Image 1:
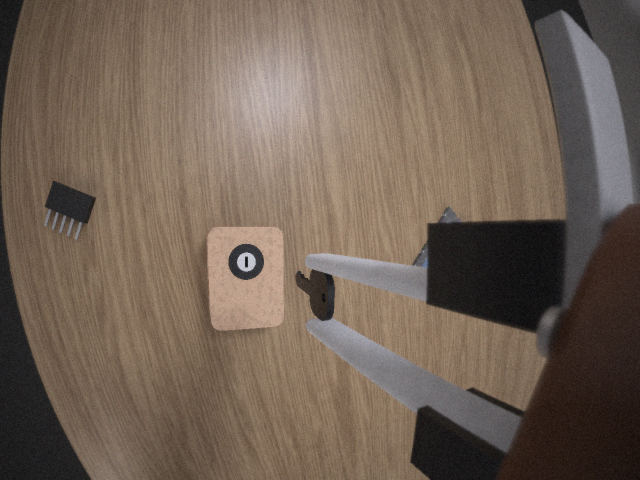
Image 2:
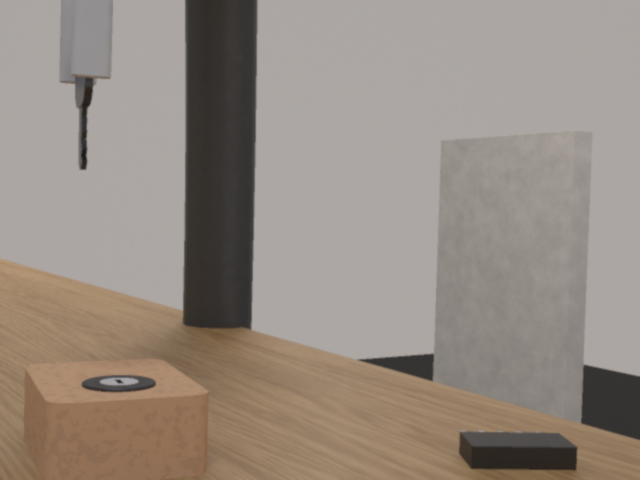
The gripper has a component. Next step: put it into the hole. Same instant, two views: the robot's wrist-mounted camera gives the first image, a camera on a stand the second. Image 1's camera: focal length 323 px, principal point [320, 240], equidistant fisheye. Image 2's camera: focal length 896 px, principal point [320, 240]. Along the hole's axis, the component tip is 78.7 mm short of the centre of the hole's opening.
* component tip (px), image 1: [297, 277]
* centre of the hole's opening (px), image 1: [246, 262]
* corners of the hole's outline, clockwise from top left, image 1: [244, 256], [247, 256], [248, 267], [245, 267]
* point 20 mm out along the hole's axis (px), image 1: [250, 265]
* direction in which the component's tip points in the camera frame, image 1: [-0.37, -0.10, 0.92]
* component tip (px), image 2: [82, 169]
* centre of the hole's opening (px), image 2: [119, 381]
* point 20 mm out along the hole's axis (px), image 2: [120, 328]
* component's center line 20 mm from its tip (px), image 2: [83, 115]
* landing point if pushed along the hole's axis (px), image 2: [78, 384]
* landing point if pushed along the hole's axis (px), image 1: [265, 260]
